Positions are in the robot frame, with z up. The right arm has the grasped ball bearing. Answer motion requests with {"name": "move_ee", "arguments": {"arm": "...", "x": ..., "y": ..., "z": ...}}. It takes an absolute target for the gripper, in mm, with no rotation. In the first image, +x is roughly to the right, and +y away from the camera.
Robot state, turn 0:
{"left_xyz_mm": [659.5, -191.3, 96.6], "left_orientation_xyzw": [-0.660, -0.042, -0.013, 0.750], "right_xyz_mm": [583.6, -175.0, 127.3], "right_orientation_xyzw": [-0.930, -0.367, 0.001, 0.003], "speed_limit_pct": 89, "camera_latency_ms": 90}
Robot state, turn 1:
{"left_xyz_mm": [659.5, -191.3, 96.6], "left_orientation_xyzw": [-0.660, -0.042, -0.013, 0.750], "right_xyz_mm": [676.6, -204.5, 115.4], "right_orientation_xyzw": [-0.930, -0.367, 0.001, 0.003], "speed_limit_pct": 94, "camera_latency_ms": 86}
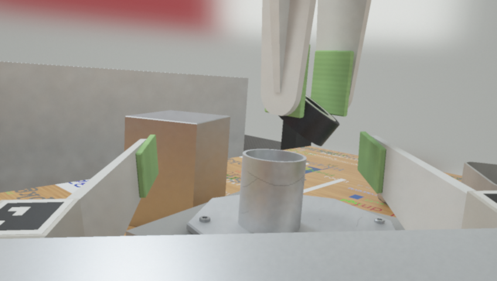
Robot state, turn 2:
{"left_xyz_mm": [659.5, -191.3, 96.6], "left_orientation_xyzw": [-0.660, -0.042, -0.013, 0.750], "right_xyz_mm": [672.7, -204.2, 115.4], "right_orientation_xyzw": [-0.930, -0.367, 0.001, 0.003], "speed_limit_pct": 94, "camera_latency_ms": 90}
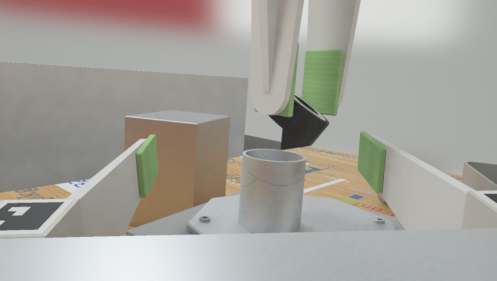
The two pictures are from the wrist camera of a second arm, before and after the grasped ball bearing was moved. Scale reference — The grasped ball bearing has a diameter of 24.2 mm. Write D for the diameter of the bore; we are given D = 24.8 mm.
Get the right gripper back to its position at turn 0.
{"name": "move_ee", "arguments": {"arm": "right", "x": 583.6, "y": -175.0, "z": 127.3}}

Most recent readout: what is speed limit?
94%

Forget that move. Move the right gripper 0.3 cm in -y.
{"name": "move_ee", "arguments": {"arm": "right", "x": 672.7, "y": -207.2, "z": 115.4}}
